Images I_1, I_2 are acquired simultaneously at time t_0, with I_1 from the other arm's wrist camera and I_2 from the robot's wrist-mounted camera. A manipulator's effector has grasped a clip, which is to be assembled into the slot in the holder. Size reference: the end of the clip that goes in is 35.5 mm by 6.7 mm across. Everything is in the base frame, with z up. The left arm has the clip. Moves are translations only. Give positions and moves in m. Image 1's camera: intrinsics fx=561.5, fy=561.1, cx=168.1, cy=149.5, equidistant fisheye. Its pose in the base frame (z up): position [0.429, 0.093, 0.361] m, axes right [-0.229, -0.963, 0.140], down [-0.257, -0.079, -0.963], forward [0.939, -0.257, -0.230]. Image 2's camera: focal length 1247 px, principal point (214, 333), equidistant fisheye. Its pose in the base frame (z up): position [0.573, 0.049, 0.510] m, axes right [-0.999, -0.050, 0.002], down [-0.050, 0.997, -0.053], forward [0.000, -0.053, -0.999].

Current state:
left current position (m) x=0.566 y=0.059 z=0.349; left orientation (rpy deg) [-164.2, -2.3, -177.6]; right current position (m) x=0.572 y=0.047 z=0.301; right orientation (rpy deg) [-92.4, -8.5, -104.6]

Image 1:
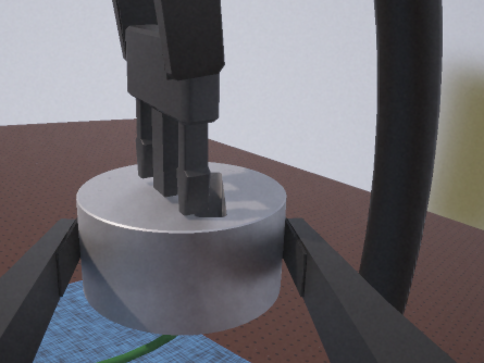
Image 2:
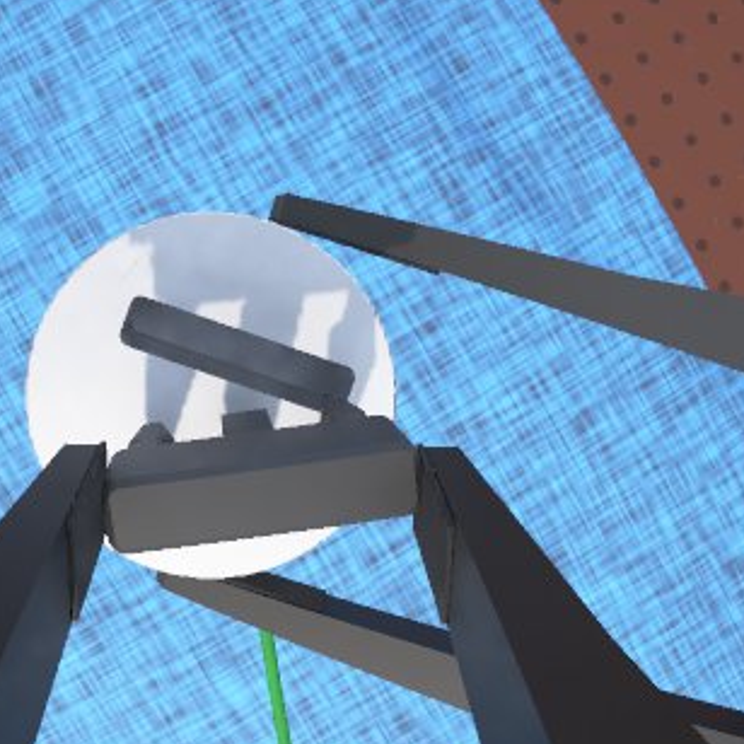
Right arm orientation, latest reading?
[-92.4, -8.5, -104.6]

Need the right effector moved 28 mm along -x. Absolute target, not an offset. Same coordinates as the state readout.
x=0.544 y=0.047 z=0.301

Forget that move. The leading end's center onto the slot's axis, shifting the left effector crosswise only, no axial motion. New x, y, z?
x=0.568 y=0.048 z=0.351
